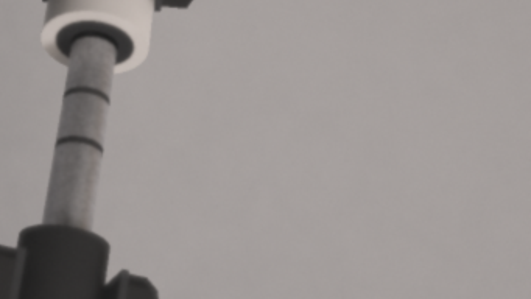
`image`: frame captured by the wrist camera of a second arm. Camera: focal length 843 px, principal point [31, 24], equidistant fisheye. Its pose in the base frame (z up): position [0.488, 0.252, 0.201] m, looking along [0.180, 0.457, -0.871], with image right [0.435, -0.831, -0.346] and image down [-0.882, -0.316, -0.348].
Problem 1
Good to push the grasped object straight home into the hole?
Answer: Yes. It's lined up and straight, so guide it straight in.
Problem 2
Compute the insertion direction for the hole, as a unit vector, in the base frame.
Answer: [0.88, 0.38, -0.28]
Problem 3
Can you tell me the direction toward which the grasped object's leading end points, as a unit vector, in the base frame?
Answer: [0.88, 0.38, -0.28]
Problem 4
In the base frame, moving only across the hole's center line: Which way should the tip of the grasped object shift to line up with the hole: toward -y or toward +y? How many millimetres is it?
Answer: 0.0 mm
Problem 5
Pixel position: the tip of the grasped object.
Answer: [94, 45]
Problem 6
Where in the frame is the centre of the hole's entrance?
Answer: [94, 44]
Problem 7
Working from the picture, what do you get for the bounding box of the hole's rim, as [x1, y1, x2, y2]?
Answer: [71, 30, 118, 57]
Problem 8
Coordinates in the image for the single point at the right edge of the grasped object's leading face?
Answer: [110, 47]
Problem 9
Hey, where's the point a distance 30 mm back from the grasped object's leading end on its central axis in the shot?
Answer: [64, 242]
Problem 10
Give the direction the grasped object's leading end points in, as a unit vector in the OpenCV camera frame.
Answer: [0.16, -0.80, 0.58]
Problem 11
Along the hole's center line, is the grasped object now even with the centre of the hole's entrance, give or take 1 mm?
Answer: yes
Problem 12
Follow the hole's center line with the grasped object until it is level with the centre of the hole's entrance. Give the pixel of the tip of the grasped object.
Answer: [94, 44]
